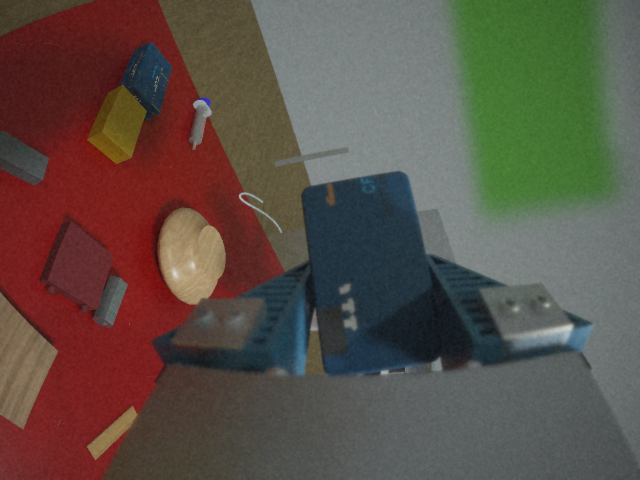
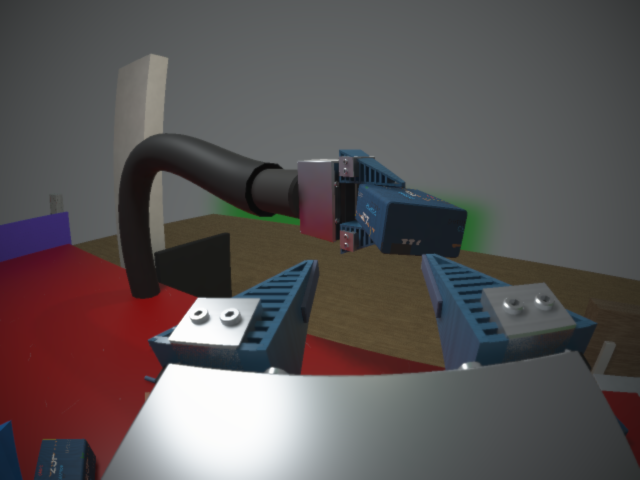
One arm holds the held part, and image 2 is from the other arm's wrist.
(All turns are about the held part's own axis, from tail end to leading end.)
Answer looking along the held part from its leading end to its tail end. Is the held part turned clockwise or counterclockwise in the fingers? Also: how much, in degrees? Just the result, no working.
6.6° clockwise

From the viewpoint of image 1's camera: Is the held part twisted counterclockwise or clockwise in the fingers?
counterclockwise
